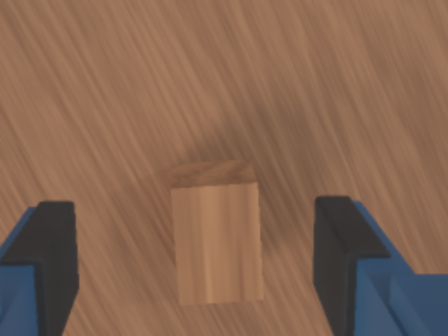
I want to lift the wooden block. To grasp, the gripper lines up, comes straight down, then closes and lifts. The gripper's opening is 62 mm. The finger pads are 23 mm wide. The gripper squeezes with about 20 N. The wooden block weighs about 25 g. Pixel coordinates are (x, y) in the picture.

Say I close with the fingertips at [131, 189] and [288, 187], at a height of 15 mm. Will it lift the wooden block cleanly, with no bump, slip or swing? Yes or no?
Yes
